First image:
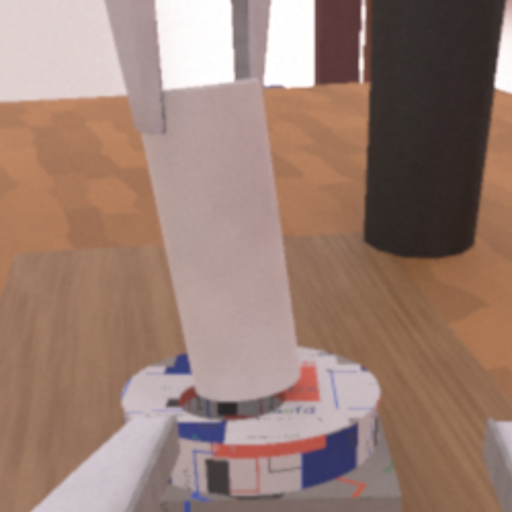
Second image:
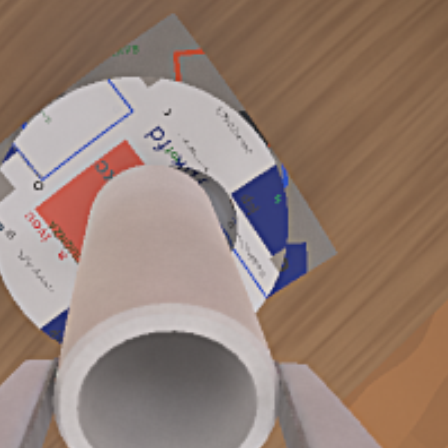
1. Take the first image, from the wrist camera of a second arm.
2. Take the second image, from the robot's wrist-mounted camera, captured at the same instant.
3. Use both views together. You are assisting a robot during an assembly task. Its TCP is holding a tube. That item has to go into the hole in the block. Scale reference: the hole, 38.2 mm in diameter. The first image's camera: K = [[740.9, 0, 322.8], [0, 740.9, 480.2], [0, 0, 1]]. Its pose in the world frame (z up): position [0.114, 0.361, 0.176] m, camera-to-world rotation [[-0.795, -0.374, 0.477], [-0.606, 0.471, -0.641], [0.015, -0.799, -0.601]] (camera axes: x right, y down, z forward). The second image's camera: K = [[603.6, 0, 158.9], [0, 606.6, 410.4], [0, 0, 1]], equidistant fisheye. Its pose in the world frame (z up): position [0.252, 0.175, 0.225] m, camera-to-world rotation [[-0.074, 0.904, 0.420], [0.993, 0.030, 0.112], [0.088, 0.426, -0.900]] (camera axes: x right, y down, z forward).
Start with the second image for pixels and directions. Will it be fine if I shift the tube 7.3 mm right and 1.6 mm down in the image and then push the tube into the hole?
No. Swing the tube's back end 3 degrees left and 6 degrees up in the image, pivoting on its tip. Then make that move, and guide it straight in.
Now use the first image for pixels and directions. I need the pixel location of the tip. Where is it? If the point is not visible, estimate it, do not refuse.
(248, 380)
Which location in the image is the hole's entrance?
(232, 397)
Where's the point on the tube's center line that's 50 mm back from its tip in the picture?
(223, 236)
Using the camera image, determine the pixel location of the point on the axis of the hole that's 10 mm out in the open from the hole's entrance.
(231, 371)
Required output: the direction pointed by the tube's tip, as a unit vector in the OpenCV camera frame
[0.11, 0.87, 0.48]
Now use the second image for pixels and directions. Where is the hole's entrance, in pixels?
(176, 227)
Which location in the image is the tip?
(151, 225)
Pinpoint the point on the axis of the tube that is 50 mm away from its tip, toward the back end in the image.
(158, 296)
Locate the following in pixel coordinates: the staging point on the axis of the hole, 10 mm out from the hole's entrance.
(176, 235)
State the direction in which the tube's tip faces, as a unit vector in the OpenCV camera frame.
[-0.04, -0.59, 0.81]
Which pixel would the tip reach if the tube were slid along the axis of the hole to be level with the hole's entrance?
(152, 222)
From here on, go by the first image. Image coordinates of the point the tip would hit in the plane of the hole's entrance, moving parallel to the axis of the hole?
(248, 392)
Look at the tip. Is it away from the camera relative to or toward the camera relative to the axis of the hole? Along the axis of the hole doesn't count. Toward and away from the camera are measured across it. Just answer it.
away
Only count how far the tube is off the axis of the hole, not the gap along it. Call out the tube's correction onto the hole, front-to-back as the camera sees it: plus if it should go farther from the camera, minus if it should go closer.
-4.6 mm
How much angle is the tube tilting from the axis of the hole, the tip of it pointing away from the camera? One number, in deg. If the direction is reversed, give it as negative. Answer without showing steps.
-2
